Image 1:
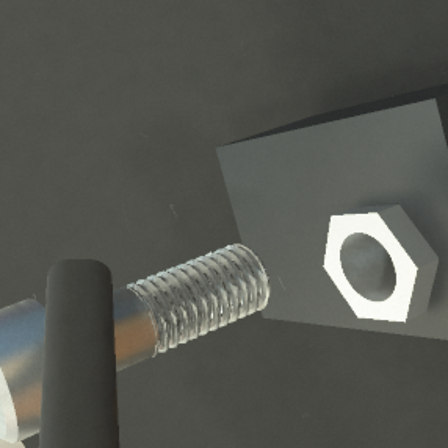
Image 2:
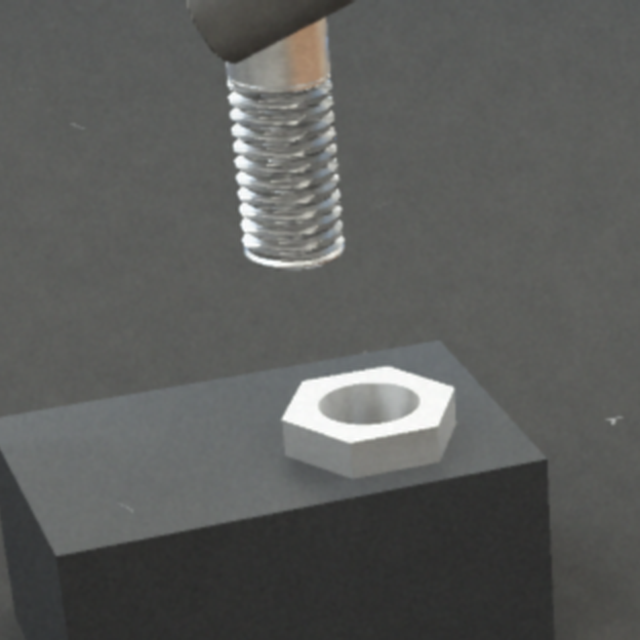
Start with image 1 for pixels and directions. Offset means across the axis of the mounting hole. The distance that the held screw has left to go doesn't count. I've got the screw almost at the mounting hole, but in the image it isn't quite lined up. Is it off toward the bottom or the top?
top
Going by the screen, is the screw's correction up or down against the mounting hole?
The correction is down on the screen.
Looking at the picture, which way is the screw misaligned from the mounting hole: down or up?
Up
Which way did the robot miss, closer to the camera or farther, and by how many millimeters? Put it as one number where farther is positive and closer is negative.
+6.2 mm
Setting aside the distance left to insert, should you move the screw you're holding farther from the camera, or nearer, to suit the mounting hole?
Nearer
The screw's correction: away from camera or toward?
Toward the camera.
